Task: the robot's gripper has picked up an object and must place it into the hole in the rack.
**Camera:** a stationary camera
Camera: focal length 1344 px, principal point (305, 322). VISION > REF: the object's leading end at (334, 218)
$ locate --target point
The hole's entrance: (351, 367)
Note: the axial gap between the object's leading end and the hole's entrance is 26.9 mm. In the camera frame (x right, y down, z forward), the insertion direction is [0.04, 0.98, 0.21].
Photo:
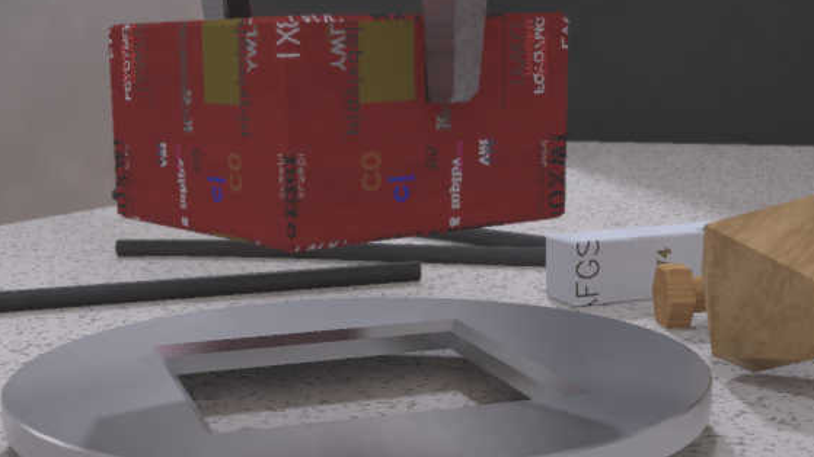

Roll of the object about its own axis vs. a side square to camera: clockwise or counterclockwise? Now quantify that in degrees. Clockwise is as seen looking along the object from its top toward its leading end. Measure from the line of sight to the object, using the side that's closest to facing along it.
counterclockwise, 36°
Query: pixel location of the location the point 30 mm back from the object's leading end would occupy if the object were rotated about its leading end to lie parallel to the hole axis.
(329, 42)
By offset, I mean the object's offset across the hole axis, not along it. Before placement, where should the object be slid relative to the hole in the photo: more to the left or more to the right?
It should be slid more to the right.
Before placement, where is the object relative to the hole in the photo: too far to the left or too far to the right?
It's too far to the left.
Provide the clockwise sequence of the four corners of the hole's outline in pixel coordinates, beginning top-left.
(163, 347), (449, 321), (575, 391), (218, 429)
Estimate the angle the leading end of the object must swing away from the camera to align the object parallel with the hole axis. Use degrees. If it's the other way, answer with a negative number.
0
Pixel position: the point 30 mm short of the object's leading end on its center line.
(331, 42)
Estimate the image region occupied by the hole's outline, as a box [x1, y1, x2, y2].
[163, 321, 575, 429]
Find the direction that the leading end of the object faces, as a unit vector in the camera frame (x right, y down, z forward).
[0.02, 0.98, 0.21]
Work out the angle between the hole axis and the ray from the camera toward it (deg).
76°
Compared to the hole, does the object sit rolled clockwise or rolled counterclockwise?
counterclockwise
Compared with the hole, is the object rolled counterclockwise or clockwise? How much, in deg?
counterclockwise, 20°
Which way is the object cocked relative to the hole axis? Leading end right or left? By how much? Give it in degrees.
left, 1°
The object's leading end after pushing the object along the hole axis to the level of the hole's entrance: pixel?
(339, 367)
